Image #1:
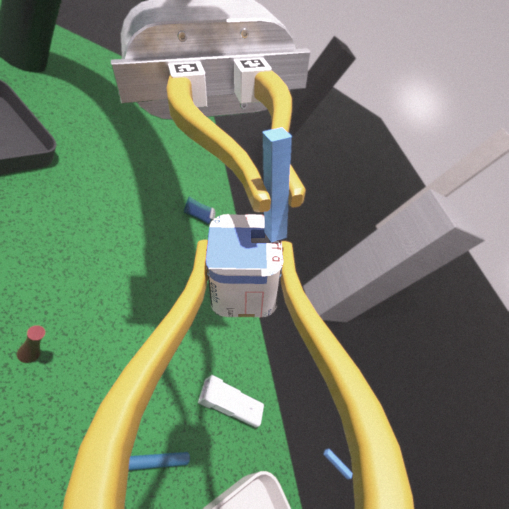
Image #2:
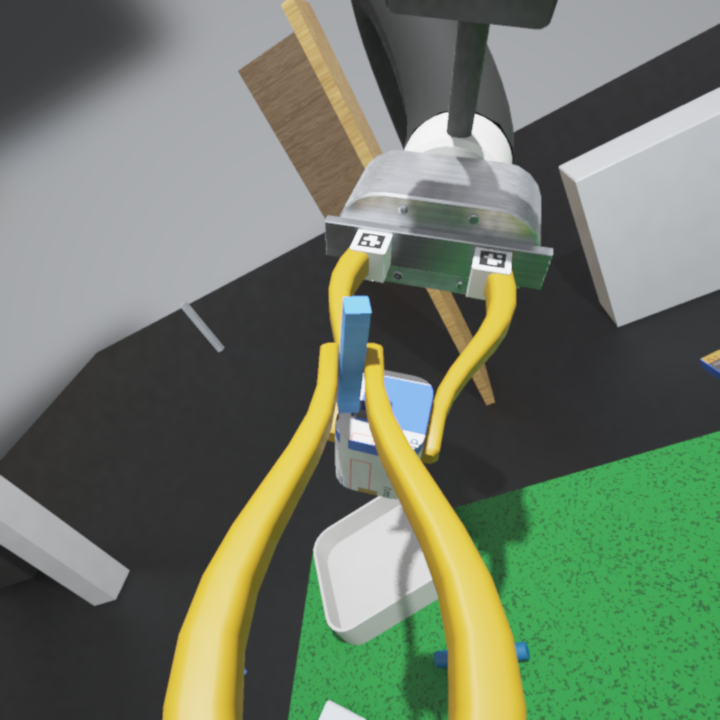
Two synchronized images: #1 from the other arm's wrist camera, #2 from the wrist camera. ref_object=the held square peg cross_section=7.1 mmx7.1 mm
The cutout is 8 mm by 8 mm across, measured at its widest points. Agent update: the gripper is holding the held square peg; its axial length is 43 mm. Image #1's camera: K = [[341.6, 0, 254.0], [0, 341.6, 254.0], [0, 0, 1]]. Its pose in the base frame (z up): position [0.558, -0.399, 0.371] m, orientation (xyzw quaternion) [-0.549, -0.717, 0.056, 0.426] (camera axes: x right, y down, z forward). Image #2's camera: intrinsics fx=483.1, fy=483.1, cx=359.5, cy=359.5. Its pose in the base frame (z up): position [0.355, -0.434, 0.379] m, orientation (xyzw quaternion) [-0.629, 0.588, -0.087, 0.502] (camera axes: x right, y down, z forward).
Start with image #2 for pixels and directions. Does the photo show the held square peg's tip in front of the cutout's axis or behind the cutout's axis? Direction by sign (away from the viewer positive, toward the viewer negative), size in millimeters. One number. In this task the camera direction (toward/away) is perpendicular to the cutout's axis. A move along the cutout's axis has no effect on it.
+1.2
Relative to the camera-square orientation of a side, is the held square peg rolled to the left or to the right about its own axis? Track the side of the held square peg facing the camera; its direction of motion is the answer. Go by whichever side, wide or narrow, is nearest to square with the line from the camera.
Right
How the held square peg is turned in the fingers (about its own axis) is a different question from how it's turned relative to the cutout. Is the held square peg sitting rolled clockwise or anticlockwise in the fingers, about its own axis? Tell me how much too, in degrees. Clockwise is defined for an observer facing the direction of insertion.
7° anticlockwise
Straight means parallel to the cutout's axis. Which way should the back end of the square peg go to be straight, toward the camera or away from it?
Away from the camera, by 3°.
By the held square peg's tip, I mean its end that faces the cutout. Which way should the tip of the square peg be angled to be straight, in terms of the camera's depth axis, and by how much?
Toward the camera, 3°
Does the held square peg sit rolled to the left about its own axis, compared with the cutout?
No
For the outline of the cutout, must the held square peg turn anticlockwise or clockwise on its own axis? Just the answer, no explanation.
Clockwise
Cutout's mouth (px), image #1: (260, 236)
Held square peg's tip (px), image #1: (275, 234)
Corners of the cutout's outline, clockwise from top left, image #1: (250, 229), (270, 229), (270, 243), (250, 243)
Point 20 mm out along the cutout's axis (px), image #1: (263, 197)
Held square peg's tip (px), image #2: (347, 404)
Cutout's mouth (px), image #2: (364, 409)
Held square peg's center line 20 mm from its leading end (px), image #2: (351, 363)
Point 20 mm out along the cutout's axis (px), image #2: (366, 367)
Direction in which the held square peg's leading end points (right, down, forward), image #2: [-0.08, 0.69, 0.72]
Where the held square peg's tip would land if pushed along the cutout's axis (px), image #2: (347, 406)
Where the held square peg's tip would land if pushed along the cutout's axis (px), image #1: (275, 236)
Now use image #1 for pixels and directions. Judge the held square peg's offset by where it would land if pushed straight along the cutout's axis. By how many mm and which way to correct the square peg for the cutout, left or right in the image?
6.0 mm left
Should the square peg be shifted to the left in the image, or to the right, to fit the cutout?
It should be shifted to the left.
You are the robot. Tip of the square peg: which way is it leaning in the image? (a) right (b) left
a
